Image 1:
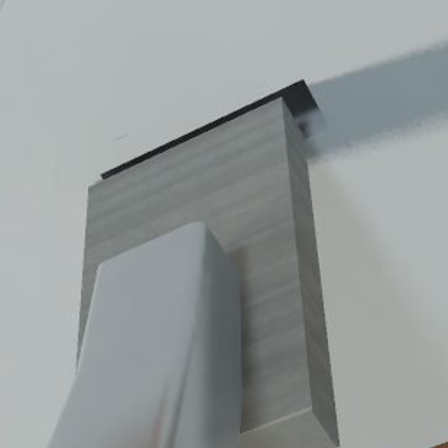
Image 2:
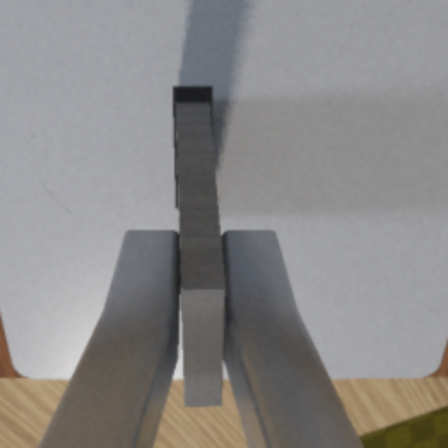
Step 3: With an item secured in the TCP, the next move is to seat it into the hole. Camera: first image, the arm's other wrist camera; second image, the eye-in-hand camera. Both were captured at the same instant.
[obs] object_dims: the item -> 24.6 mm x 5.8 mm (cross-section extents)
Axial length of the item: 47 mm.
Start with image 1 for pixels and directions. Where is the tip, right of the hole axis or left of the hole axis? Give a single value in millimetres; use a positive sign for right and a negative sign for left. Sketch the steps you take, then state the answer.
Tip at [194, 161], hole at [213, 151]
Gap along the axis ≈ 0.3 mm
Pushed straight in, it lands at [194, 159]
Its miss has a component of 18.4 px left
Scale that way ≈ 8.88 px/mm
Offset = 18.4 / 8.88 = 2.1 mm
So: -2.1
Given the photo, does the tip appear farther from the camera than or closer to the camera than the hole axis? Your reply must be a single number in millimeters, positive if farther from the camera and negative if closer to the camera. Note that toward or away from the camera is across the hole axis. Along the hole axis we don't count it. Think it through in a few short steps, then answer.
Image 1: tip at [194, 161], hole at [213, 151]
Image 2: tip at [193, 163], hole at [193, 151]
Let g be the gap along the axis, d the offset away from image 1's camera, and s the offset to the right in image 1
s ≈ -2.1 mm
In image 1 it looks 1.0 mm out along the axis: 0.54 g + 0.84 d + 0.01 s = 1.0
In image 2 it looks 0.0 mm across the axis (right is positive): 0.88 d + 0.47 s = 0.0
Solving: g = 0.1 mm, d = 1.1 mm
So: 1.1
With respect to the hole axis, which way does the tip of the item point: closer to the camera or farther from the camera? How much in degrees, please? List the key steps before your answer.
If it were straight, the item would be seen about 33° from end-on
It's seen about 35° from end-on
Its tail end leans 35 - 33 = 2° farther from the camera, so its tip points closer to the camera
So: Closer, 2 degrees
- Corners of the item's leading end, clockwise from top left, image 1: [88, 186], [281, 95], [304, 135], [114, 221]
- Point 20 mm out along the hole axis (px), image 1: [214, 261]
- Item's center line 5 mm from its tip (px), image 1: [195, 187]
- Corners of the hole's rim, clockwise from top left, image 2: [172, 86], [213, 86], [211, 209], [175, 209]
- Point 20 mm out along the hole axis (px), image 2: [192, 219]
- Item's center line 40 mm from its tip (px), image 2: [201, 316]
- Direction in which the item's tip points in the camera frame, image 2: [-0.05, -0.72, 0.70]
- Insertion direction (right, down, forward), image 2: [-0.01, -0.72, 0.70]
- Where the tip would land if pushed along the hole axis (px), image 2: [193, 162]
